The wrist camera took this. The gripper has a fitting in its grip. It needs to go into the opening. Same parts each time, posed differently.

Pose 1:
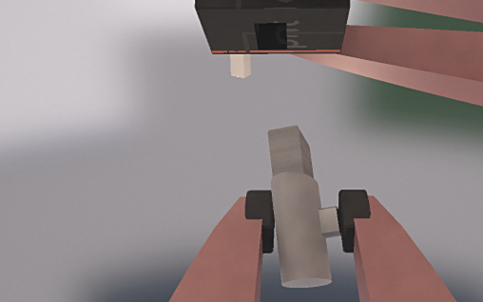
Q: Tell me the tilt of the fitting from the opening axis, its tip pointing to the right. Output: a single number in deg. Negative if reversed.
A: -6
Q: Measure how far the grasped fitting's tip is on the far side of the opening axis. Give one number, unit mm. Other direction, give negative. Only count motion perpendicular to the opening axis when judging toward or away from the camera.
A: -2.1

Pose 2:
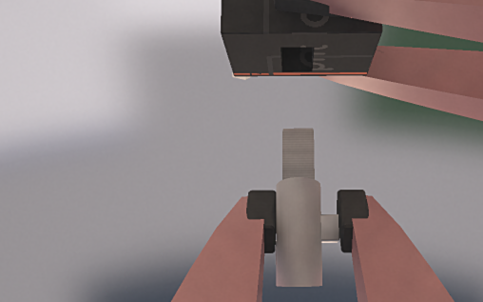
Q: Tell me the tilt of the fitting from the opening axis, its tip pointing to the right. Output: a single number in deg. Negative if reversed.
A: 0
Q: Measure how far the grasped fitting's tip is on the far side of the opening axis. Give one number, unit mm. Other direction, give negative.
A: 0.0

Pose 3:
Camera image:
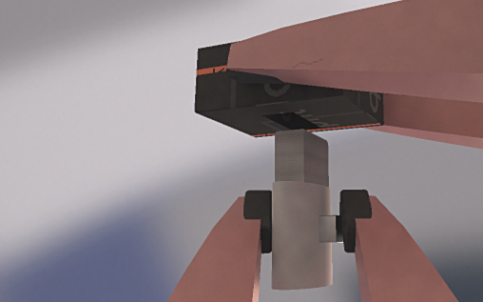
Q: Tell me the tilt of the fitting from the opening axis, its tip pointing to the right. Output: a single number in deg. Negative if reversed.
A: -1
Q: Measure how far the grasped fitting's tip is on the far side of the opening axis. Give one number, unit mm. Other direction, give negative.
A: 0.8

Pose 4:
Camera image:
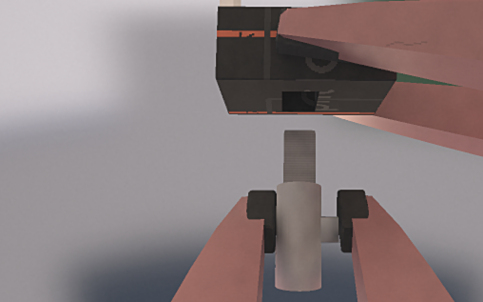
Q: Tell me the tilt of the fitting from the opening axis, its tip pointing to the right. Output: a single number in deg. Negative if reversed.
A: 1
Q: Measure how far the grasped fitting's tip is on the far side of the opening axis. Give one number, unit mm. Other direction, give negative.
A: 9.5

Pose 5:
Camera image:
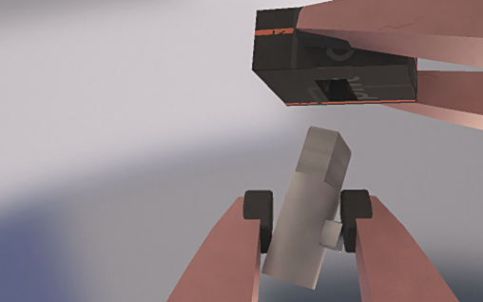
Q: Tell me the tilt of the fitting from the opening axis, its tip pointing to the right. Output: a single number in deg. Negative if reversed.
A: 14
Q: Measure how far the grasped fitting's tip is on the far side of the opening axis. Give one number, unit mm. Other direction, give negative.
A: -3.7

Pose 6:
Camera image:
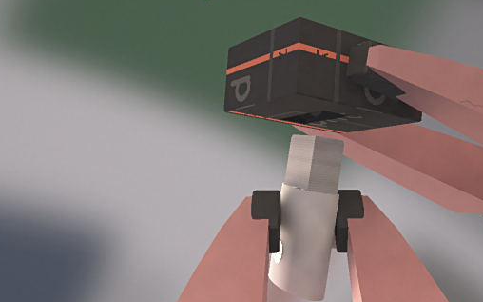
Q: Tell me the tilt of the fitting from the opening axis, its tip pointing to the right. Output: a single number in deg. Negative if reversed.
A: 6
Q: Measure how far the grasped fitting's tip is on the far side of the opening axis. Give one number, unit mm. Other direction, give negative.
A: 2.1

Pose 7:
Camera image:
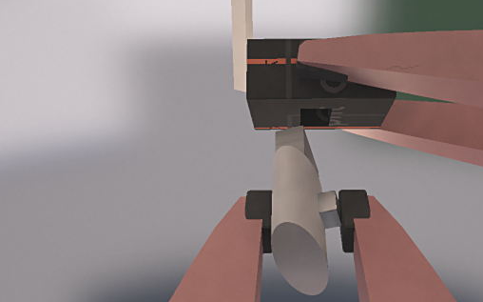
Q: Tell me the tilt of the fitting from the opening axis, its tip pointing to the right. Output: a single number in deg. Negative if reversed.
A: -1
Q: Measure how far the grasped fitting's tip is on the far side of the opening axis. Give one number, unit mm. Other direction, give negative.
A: -3.6

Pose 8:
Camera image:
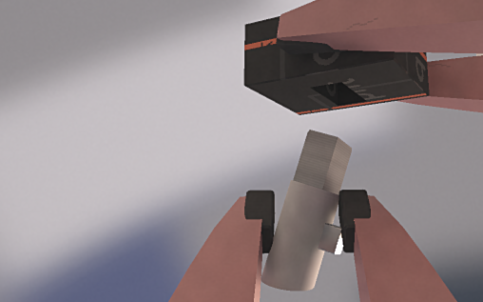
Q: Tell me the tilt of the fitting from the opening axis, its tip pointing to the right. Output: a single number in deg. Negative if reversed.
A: 18
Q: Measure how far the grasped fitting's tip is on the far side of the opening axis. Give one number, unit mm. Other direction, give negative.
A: -0.9
